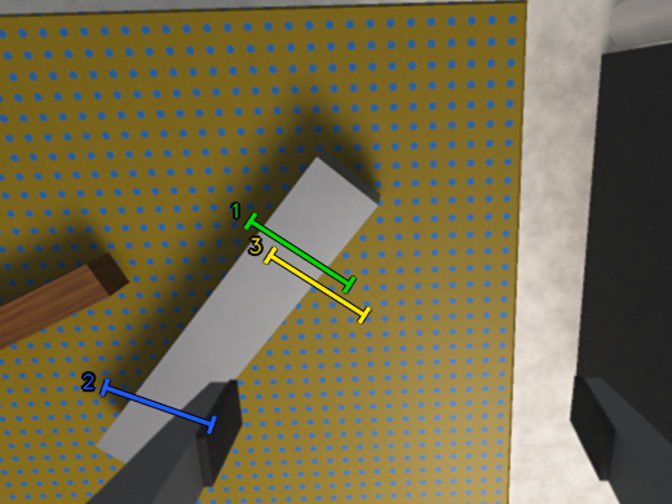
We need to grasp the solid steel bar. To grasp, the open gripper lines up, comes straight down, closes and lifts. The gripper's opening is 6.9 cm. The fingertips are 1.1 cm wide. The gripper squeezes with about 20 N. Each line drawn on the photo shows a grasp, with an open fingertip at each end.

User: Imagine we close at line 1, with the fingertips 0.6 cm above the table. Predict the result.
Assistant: It swings in the fingers, since they grip too far from its center of mass.
